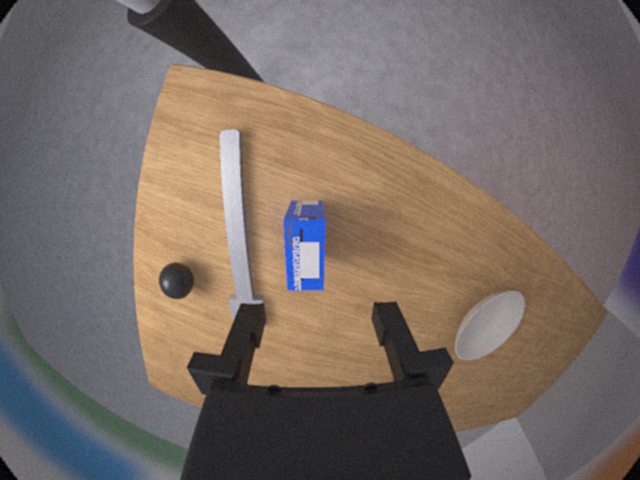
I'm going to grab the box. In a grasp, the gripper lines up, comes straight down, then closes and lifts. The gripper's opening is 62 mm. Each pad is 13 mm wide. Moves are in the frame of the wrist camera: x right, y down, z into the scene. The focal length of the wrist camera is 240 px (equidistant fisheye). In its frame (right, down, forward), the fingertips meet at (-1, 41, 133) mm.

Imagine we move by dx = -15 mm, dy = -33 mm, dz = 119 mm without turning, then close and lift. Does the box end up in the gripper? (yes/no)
yes
